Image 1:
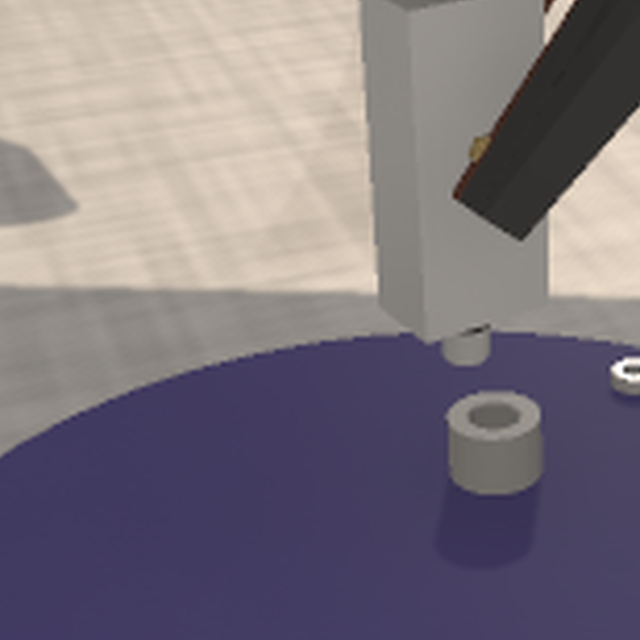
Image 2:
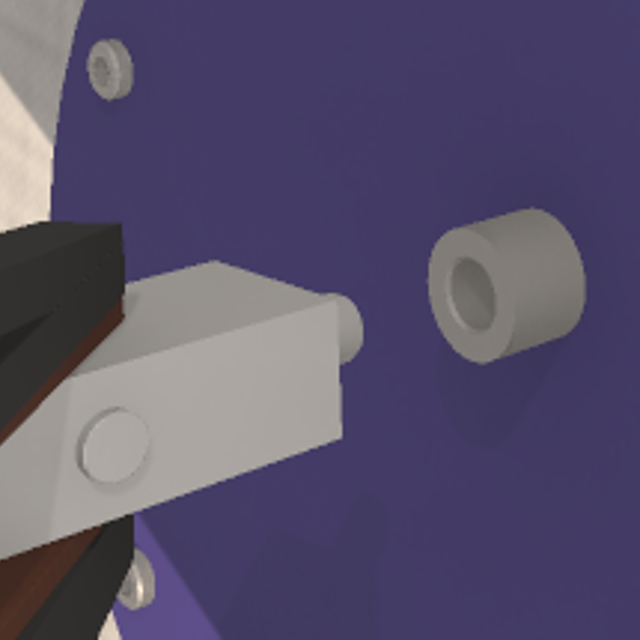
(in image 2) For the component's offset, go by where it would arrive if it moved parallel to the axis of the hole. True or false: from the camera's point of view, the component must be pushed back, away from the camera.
False
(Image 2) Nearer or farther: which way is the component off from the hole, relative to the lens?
Farther
